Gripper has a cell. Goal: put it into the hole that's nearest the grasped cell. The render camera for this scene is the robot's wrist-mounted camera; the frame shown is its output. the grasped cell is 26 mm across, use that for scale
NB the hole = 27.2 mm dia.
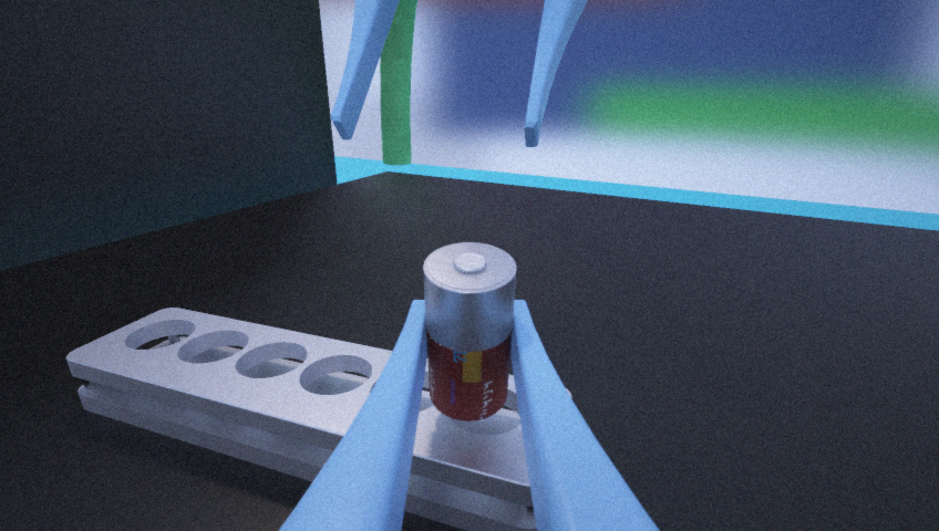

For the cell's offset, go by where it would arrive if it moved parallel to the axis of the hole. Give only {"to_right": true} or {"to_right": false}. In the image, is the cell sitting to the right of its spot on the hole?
{"to_right": false}

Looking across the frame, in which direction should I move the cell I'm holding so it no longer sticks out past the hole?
To the right.

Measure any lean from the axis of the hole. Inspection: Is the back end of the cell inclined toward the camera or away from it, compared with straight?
The back end is inclined 11° toward the camera.

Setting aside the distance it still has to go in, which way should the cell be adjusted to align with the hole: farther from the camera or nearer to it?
Farther

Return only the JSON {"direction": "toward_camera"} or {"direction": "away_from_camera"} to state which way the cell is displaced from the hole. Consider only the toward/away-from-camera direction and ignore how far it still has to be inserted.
{"direction": "toward_camera"}
